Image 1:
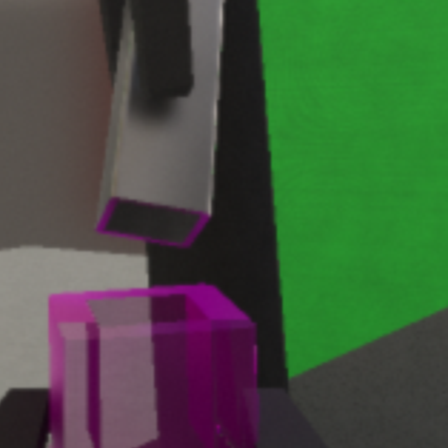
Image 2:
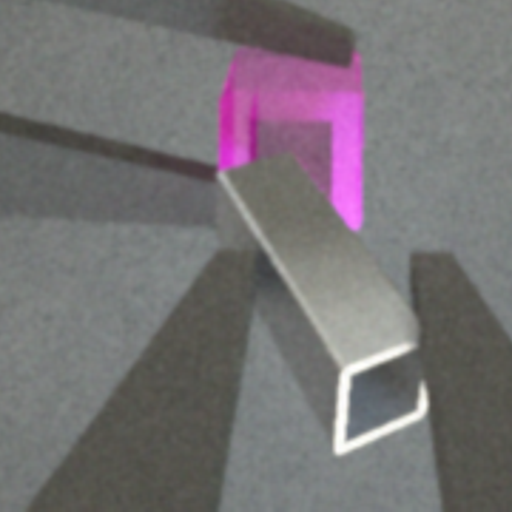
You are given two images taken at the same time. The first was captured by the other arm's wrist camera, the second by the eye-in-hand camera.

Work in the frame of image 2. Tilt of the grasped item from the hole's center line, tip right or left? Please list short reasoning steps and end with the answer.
Tip at [255, 195]
30 mm back along its center line: [333, 314]
If it were straight, that would be at [237, 291]
The difference has a component of 98.9 px right
At about 6.58 px/mm, that's 98.9 / 6.58 = 15.0 mm
Its back end leans asin(15.0 / 30) = 30° that way, so its tip points left
So: Left
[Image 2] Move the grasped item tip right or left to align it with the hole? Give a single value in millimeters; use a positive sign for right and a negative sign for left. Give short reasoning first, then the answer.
Tip at [255, 195], hole at [290, 161]
Gap along the axis ≈ 13.8 mm
Pushed straight in, it lands at [262, 161]
Its miss has a component of 28.0 px left
Scale that way ≈ 5.12 px/mm
Offset = 28.0 / 5.12 = 5.5 mm
So: 5.5
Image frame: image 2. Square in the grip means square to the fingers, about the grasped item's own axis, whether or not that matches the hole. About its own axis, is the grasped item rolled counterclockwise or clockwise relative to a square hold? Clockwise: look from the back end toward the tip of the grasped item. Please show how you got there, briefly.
Across its tip, its midline runs from [216, 206] to [293, 184]
Square in the fingers, that would run from [216, 209] to [293, 182]
So it's rolled about 3° clockwise
So: Clockwise
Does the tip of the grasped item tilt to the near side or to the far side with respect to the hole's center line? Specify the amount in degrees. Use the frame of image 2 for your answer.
9° to the near side
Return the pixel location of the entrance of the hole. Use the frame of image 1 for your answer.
[145, 309]
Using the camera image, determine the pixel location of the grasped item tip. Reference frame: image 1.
[151, 223]
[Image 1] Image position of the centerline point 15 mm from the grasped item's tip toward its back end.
[160, 132]
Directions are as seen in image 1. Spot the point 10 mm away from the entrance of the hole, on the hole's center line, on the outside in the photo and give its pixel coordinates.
[144, 242]
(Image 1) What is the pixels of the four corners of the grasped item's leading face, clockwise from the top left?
[110, 196], [212, 213], [188, 247], [94, 232]
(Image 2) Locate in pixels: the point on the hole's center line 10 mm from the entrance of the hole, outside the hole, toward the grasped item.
[287, 185]
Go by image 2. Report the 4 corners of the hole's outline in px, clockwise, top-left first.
[248, 120], [333, 121], [332, 202], [248, 201]
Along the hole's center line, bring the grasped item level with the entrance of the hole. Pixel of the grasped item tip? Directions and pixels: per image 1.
[153, 318]
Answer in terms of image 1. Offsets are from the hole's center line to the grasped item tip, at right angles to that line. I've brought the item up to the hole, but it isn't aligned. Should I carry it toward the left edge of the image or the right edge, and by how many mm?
The left edge, 1.1 mm
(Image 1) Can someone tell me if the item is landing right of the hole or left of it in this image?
It's landing right of it.
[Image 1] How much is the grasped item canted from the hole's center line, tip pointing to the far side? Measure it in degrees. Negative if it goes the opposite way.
-31
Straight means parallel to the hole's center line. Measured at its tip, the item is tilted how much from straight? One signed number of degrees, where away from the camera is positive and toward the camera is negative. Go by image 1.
-31°
